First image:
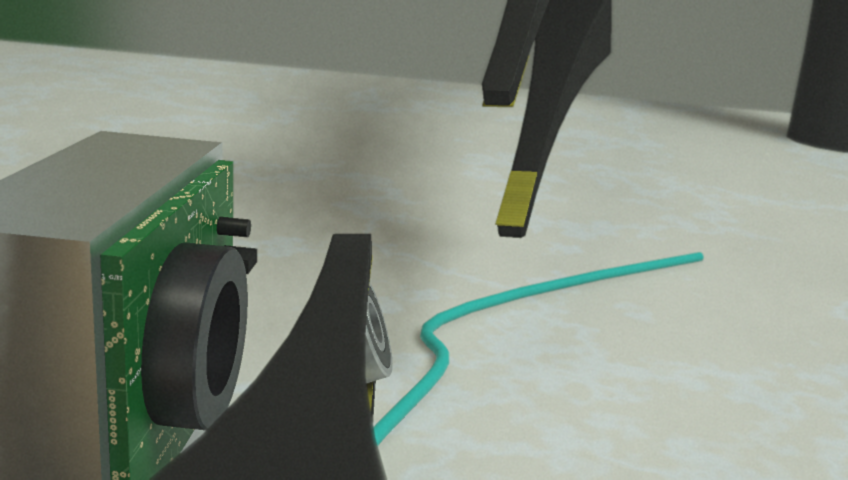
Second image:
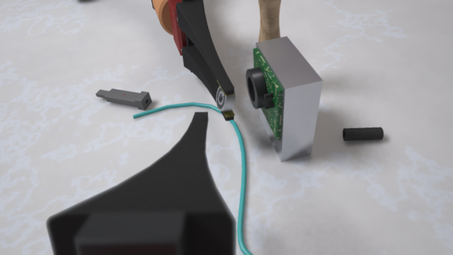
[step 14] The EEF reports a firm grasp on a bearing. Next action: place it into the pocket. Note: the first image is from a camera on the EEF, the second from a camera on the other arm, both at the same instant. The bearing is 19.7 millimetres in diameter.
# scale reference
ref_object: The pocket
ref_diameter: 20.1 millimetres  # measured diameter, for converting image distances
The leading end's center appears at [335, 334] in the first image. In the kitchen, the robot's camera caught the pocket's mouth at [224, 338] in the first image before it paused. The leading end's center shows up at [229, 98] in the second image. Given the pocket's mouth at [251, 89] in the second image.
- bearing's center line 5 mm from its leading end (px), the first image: [361, 326]
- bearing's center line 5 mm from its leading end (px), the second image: [223, 98]
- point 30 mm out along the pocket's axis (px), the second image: [214, 97]
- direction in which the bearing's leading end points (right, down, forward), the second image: [0.92, 0.02, 0.40]
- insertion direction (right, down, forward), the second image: [0.97, -0.23, 0.09]
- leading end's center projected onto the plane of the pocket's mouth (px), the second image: [253, 93]
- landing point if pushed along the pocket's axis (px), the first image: [233, 323]

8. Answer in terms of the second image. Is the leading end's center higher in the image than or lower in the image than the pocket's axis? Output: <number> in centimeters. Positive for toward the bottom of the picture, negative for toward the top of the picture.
+0.33

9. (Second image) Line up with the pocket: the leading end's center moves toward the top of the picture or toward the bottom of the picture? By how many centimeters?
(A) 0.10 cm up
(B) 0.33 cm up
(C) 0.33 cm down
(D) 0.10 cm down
B

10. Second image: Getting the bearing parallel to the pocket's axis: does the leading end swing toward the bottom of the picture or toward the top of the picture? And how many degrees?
15 degrees up

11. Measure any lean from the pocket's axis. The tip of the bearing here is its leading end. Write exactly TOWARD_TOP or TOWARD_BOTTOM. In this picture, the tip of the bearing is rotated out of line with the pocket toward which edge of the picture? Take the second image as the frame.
TOWARD_BOTTOM

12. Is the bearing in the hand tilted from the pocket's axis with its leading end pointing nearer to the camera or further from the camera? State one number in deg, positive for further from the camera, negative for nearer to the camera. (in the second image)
+17

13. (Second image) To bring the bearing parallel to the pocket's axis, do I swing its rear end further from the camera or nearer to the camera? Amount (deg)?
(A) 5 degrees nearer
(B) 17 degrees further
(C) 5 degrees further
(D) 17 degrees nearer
B

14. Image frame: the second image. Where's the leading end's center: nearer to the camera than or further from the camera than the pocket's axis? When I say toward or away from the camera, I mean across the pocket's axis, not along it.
nearer

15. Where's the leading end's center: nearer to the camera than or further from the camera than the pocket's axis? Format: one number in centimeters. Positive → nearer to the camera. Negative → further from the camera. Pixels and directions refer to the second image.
+0.44
